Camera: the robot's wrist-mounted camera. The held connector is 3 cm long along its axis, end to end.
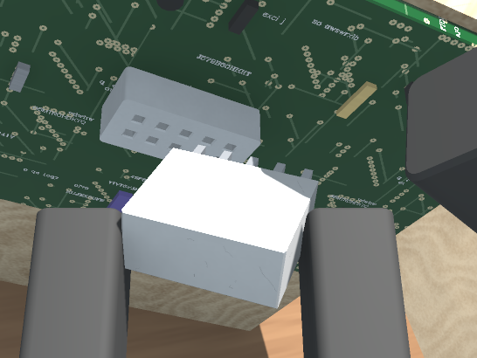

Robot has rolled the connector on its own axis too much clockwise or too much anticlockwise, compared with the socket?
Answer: anticlockwise

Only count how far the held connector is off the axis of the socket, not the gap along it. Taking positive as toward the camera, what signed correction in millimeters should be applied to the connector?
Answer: -9.5 mm

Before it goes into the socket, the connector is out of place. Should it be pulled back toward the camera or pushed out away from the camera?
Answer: Pushed out

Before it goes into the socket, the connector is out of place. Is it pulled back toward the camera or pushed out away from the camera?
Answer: Pulled back

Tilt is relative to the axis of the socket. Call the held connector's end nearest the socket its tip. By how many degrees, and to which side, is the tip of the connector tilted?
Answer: 18° to the right

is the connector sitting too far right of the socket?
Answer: yes

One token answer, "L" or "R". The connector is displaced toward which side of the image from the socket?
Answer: R

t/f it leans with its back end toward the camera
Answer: true

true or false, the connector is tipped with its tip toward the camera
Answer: false

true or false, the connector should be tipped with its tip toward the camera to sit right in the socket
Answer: true
